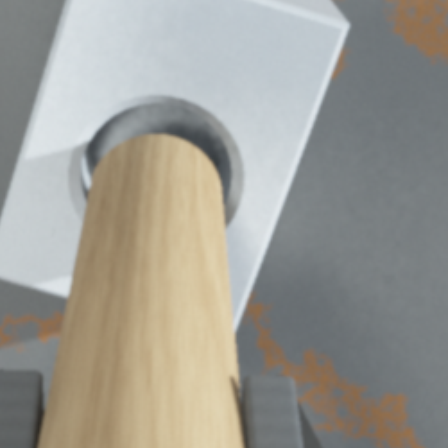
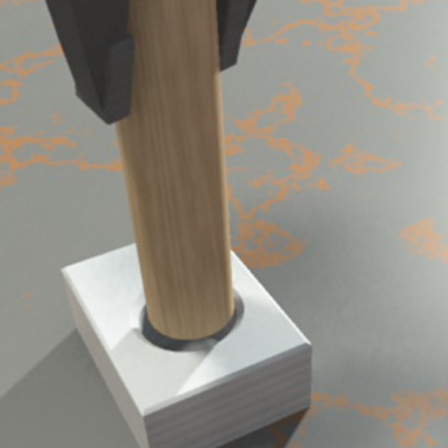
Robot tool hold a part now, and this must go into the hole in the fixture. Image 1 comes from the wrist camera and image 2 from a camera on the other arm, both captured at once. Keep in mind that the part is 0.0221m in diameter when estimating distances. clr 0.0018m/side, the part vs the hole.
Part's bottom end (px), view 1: [155, 196]
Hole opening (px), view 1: [156, 179]
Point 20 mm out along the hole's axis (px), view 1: [156, 225]
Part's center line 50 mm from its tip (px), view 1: [146, 353]
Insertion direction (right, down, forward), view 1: [0.02, -0.28, 0.96]
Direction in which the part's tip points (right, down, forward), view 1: [0.04, -0.31, 0.95]
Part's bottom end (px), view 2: [190, 307]
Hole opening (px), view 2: [186, 311]
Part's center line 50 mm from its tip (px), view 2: [171, 138]
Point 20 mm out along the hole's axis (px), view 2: [179, 250]
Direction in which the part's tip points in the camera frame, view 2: [0.05, 0.70, 0.71]
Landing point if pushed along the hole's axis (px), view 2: [191, 315]
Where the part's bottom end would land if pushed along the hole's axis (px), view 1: [155, 191]
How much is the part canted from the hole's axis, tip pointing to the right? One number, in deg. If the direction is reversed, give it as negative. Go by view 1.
1.3
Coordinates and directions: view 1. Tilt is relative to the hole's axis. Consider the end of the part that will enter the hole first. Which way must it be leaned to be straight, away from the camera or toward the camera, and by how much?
Away from the camera, 2.0°
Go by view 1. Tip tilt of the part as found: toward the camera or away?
As found, the tip is tilted 2.0° toward the camera.
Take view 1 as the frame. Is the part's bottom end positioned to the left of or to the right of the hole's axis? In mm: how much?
Left, 0.2 mm
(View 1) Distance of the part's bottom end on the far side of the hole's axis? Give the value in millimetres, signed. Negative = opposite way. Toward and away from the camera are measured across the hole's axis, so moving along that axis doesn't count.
2.0
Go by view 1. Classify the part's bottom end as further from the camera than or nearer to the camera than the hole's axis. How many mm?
Further, 2.0 mm
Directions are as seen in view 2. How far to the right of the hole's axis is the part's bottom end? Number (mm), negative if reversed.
1.1
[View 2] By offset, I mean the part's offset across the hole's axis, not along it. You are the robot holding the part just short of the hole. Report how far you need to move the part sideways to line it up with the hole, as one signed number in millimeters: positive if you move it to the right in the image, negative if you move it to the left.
-1.1 mm
